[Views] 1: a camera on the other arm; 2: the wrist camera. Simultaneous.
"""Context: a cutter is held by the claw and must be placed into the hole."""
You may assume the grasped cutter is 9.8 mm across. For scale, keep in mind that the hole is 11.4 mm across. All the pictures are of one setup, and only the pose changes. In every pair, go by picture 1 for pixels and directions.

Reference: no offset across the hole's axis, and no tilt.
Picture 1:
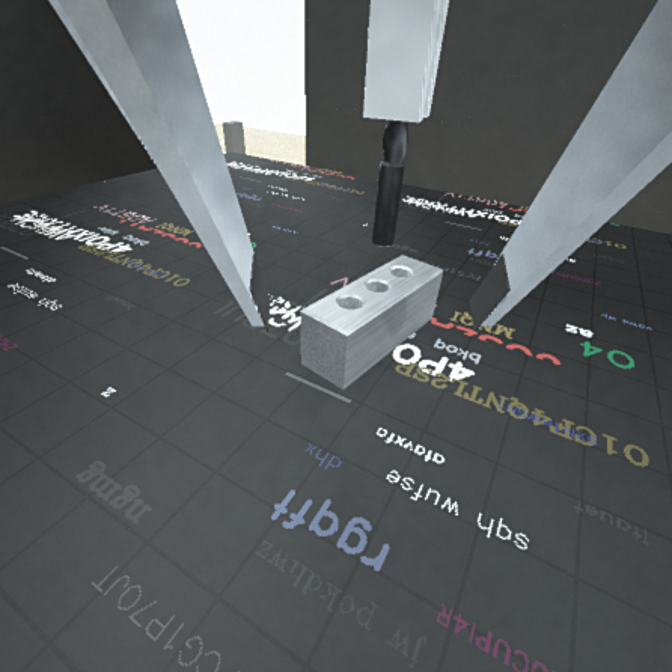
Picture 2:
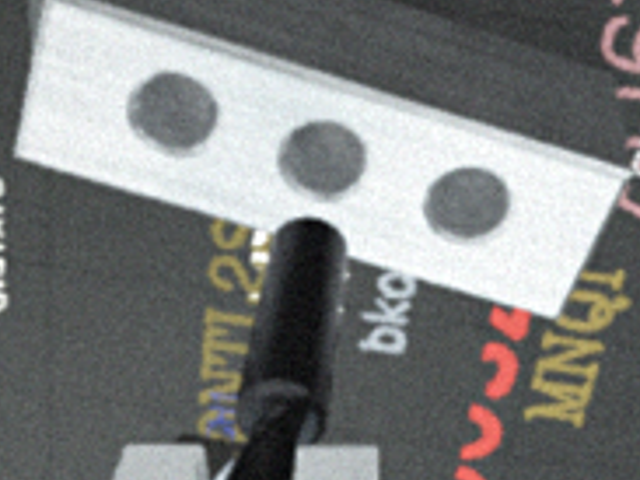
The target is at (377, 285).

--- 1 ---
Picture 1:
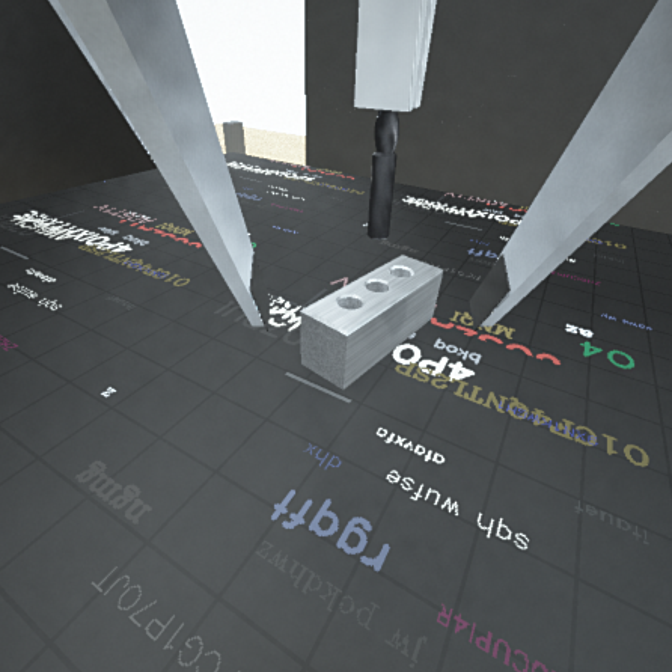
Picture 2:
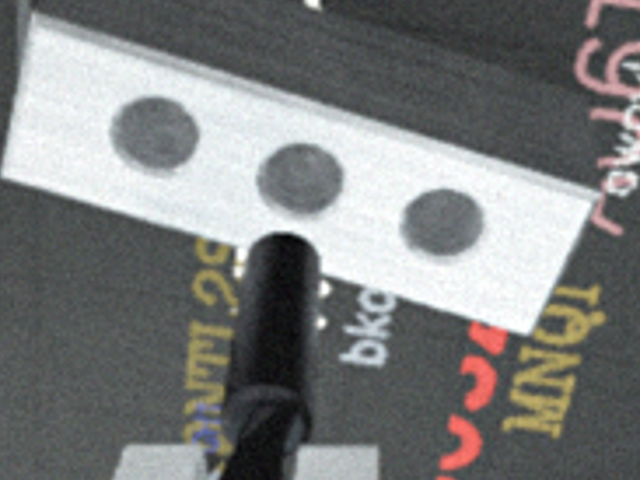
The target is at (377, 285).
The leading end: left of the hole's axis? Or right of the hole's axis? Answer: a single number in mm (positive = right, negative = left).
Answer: -2.5

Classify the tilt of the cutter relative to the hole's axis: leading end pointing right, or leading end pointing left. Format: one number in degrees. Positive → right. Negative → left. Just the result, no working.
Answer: 2

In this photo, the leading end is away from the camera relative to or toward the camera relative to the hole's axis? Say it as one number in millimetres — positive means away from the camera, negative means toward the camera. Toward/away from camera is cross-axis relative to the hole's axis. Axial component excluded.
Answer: 0.6
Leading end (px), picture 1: (377, 237)

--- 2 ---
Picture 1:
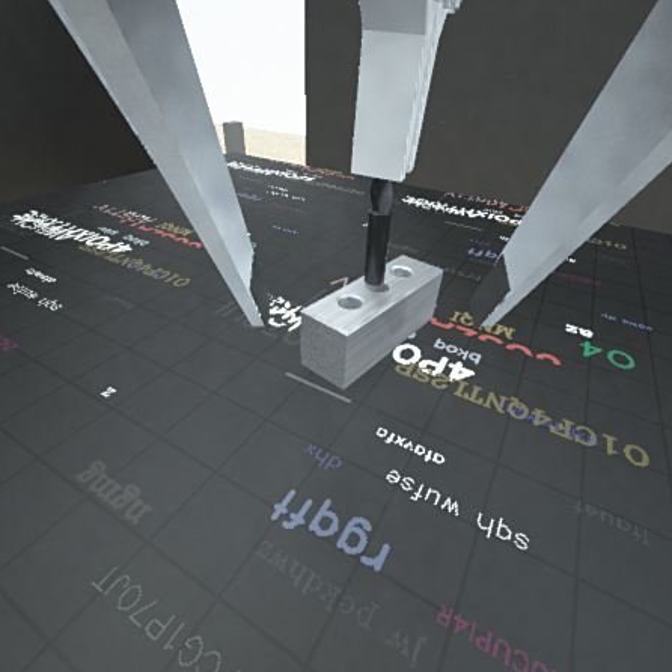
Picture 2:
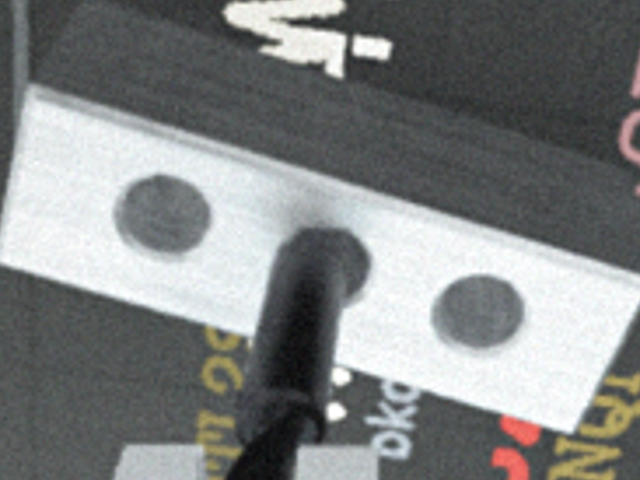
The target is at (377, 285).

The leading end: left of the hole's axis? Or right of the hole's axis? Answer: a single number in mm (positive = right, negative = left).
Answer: -1.8

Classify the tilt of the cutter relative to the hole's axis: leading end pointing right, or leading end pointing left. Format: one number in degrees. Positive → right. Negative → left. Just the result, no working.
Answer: 2

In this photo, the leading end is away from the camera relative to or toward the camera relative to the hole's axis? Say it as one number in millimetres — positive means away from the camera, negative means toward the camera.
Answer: -1.4
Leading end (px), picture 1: (374, 282)

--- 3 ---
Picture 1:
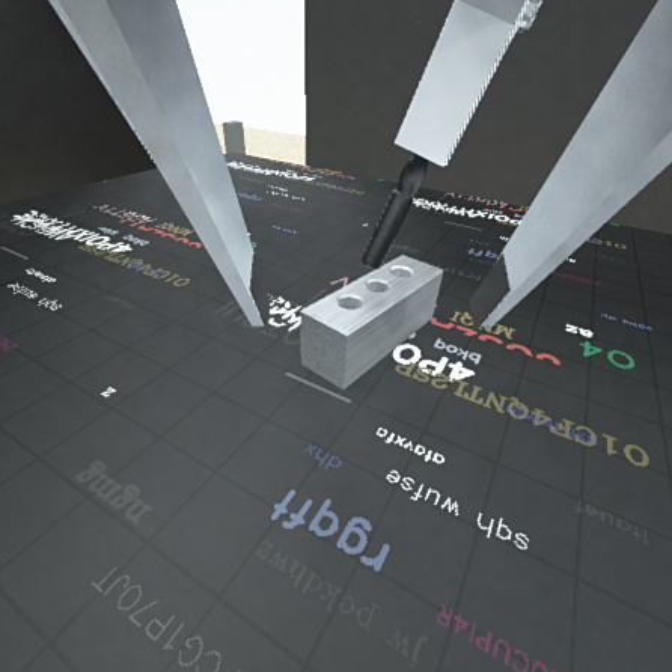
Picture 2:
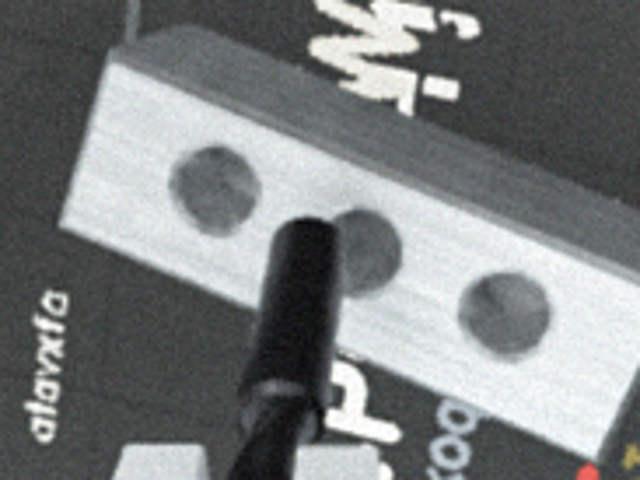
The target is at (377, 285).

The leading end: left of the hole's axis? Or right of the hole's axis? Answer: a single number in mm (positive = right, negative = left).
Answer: -4.5

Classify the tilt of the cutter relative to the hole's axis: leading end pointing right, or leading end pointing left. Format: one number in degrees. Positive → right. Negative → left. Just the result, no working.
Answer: -19

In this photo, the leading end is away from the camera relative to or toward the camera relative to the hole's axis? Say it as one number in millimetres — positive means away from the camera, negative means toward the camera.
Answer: -2.5
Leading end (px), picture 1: (370, 265)

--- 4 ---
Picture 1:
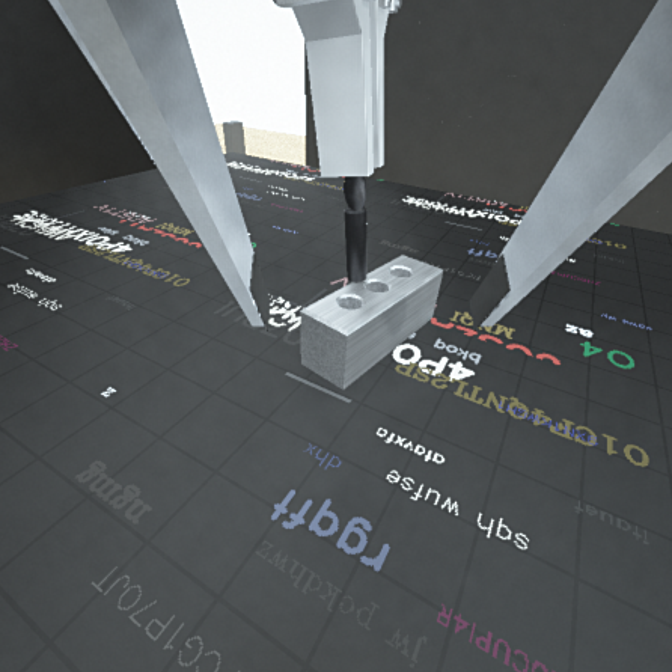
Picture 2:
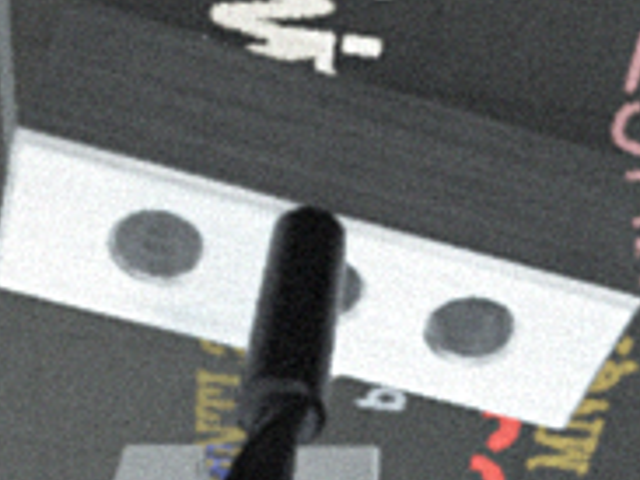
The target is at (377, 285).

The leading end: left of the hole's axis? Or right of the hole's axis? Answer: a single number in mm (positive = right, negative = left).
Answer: -10.1

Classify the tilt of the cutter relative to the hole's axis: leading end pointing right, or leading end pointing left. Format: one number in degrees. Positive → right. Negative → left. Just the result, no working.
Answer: 6

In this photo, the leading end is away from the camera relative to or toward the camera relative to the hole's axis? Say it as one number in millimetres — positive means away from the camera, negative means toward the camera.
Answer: 2.3
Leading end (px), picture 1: (357, 279)

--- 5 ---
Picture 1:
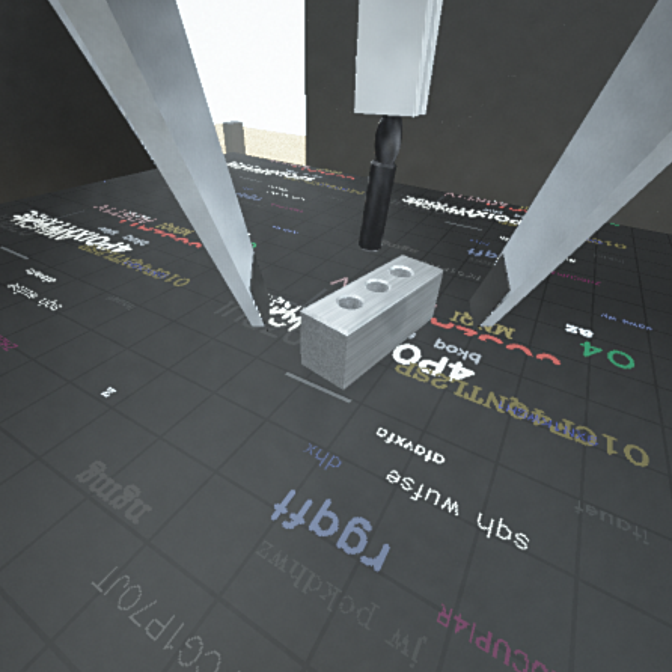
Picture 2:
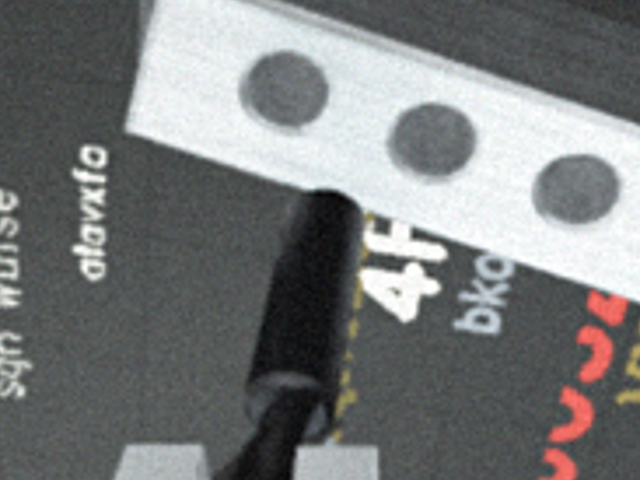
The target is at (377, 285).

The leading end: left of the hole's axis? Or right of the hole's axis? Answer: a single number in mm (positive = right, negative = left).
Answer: -5.6

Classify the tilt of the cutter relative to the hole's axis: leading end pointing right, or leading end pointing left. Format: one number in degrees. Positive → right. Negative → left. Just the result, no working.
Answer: -4

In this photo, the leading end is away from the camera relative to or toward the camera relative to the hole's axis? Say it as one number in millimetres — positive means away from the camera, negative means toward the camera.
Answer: -10.3
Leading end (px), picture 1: (369, 247)
